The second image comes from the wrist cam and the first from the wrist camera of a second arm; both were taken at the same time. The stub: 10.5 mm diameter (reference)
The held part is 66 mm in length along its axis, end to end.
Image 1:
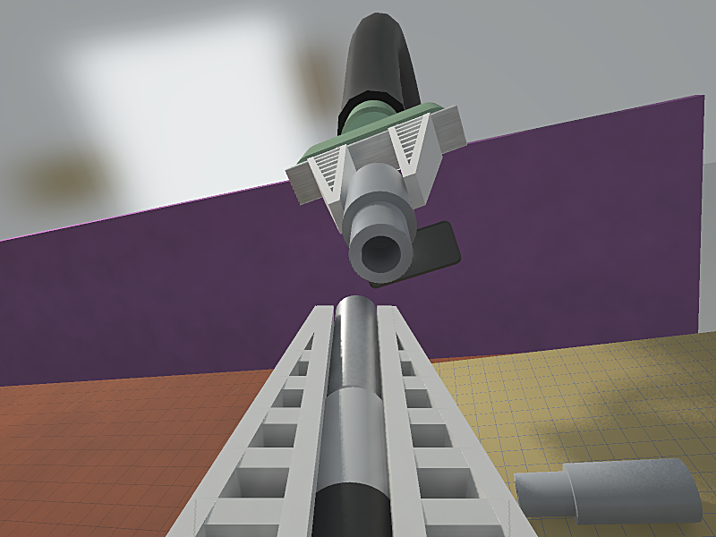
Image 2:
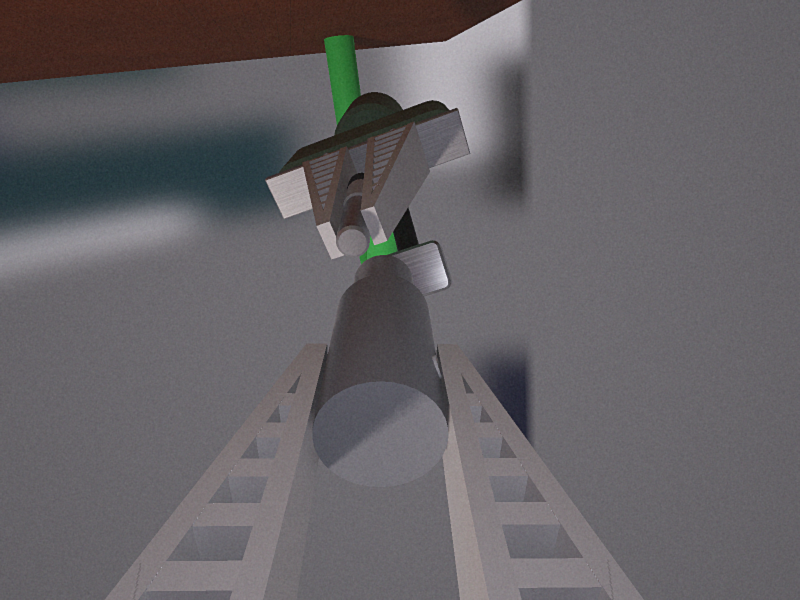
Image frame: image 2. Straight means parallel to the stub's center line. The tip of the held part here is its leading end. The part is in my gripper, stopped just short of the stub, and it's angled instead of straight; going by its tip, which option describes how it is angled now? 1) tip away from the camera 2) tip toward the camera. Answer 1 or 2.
1

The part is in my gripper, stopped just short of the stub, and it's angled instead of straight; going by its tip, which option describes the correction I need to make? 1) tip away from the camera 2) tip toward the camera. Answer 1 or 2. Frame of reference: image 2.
2

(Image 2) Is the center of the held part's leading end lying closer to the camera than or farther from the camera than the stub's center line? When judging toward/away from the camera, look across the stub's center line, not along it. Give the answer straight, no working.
Farther

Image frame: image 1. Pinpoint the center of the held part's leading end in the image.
(380, 254)

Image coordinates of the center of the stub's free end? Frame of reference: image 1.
(356, 311)

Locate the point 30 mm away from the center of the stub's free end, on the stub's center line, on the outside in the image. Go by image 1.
(357, 261)

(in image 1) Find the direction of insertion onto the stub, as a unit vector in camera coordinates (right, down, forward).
[-0.01, 0.44, -0.90]

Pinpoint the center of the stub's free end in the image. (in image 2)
(352, 242)

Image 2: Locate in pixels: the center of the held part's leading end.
(383, 282)

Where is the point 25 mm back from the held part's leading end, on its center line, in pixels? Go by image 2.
(382, 323)

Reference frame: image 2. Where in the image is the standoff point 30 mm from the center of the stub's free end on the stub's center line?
(344, 286)

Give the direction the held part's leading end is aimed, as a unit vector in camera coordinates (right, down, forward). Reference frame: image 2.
[-0.02, -0.44, 0.90]

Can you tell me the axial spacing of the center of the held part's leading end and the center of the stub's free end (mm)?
11.5

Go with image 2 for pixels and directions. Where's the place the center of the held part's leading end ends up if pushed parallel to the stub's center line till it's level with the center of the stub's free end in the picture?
(384, 266)

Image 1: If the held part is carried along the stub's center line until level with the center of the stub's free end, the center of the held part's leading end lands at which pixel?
(382, 274)

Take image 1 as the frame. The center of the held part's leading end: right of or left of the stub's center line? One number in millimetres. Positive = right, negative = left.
6.7
